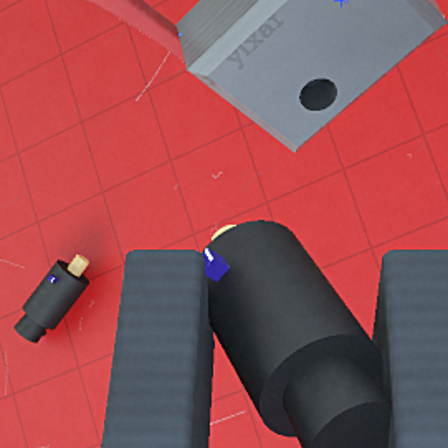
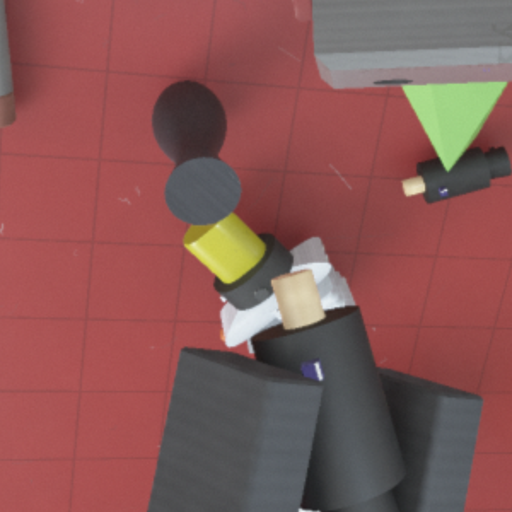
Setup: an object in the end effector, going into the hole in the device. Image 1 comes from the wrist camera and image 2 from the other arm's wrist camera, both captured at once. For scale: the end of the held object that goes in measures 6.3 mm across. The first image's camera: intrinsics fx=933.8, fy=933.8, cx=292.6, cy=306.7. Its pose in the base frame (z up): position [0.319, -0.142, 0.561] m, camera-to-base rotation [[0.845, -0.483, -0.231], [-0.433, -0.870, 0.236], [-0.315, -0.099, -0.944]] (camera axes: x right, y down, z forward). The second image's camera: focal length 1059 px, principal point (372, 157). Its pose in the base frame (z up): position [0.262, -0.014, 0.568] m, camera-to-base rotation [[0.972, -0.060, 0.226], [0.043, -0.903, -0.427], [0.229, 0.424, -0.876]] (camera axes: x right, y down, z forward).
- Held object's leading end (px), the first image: (229, 241)
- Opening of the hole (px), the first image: (318, 94)
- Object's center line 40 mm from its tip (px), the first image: (348, 429)
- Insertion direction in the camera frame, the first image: [-0.20, -0.73, 0.65]
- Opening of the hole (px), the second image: (392, 82)
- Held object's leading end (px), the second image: (291, 274)
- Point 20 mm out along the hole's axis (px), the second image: (398, 207)
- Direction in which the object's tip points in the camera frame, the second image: [-0.27, -0.96, 0.00]
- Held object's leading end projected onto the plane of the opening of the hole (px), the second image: (283, 77)
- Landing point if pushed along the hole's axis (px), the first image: (201, 122)
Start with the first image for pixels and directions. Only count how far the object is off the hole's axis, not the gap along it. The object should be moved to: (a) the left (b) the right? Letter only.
b
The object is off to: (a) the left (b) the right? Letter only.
a
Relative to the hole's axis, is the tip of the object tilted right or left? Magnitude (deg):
Left, 13°
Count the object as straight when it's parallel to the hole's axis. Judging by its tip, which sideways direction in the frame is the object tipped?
Left
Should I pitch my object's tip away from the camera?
No.
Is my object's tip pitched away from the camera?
Yes.
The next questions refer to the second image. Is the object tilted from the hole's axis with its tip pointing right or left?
Left
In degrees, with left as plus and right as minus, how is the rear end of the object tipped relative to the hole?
-13°
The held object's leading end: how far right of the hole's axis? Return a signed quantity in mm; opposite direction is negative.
-16.8
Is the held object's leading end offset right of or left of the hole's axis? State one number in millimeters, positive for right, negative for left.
-16.8
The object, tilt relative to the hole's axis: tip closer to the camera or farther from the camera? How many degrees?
Closer, 3°
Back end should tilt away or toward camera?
toward
